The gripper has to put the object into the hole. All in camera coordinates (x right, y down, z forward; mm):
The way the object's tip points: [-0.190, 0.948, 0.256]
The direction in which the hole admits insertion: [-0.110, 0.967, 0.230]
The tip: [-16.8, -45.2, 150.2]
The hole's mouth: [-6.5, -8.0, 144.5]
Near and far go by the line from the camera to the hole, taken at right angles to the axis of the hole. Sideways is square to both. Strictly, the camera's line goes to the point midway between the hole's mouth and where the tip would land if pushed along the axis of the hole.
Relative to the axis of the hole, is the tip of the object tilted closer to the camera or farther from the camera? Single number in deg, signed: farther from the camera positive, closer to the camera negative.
2
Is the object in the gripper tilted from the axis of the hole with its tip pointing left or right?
Left
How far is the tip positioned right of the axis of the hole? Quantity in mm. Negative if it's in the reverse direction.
-13.1
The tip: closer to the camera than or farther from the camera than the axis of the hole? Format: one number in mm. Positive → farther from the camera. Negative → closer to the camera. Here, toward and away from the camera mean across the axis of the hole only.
15.1
